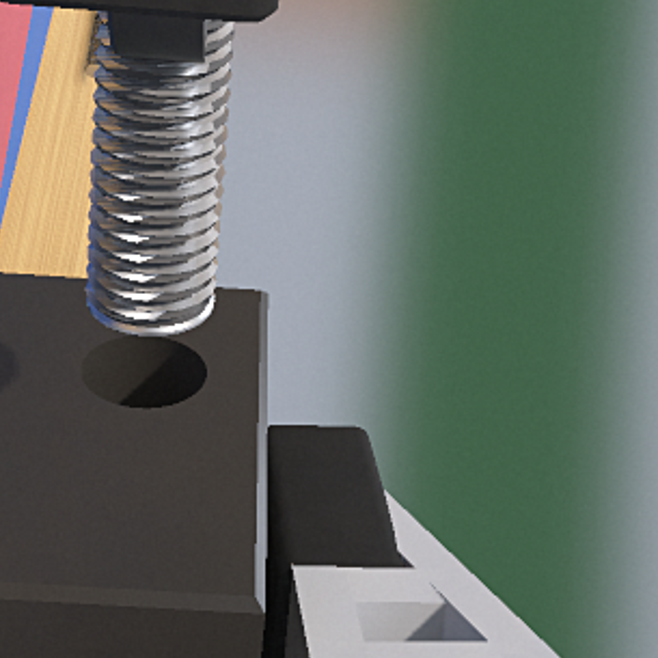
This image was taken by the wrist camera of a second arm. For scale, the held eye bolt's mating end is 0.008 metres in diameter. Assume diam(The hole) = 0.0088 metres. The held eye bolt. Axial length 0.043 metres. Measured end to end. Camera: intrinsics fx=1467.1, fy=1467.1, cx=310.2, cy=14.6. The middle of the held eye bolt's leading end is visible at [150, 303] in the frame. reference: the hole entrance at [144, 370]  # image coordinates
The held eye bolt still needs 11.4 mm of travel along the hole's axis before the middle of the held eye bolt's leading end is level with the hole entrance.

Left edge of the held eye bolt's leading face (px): [87, 301]
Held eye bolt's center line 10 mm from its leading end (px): [158, 156]
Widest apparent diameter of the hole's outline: 126 px
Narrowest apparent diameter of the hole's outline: 73 px
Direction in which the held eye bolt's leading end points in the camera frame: [-0.09, 0.93, 0.35]
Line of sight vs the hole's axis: 55.7°
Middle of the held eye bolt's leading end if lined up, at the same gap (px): [153, 226]
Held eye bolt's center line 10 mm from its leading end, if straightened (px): [159, 156]
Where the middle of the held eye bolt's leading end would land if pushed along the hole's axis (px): [140, 458]
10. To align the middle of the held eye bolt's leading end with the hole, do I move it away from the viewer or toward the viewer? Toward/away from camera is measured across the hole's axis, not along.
Away
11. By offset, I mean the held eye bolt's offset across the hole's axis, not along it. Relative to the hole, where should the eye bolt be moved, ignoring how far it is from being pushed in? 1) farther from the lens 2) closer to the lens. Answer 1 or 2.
1
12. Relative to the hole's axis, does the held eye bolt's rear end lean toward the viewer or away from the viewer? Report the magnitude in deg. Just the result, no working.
0.3° toward
